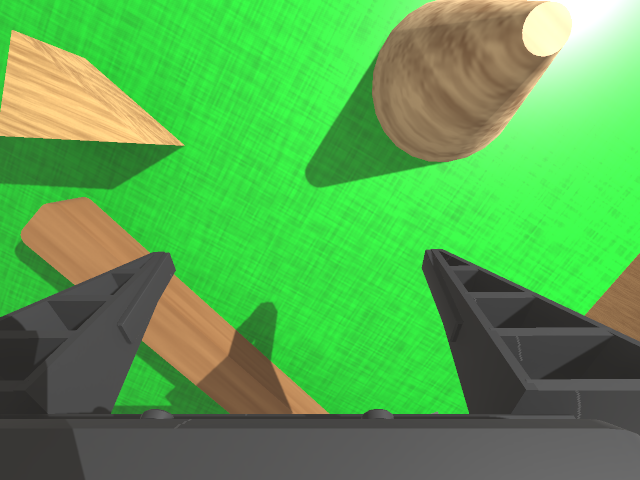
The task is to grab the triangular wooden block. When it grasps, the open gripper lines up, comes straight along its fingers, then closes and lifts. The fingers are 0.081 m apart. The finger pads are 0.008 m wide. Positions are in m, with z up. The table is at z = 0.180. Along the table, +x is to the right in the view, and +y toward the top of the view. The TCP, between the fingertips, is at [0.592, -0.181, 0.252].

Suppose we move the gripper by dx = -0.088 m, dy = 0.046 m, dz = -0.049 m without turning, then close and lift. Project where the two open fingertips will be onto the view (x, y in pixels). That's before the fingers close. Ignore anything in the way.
[13, 125] and [196, 121]

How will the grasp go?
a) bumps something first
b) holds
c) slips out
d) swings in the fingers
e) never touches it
b

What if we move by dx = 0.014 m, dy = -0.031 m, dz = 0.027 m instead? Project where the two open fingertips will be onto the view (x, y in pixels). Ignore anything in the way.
[193, 401] and [497, 401]

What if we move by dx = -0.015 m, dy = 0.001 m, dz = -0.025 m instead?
[163, 237] and [365, 235]
